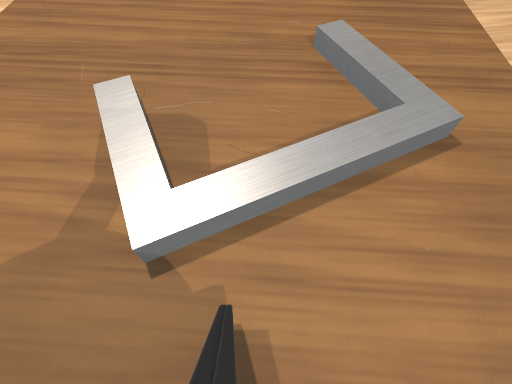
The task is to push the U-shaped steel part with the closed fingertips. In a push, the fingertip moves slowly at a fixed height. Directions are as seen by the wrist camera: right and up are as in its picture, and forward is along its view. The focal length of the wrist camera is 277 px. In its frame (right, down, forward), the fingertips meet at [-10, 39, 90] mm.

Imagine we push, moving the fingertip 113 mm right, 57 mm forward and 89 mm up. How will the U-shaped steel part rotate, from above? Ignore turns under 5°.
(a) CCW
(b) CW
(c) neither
a
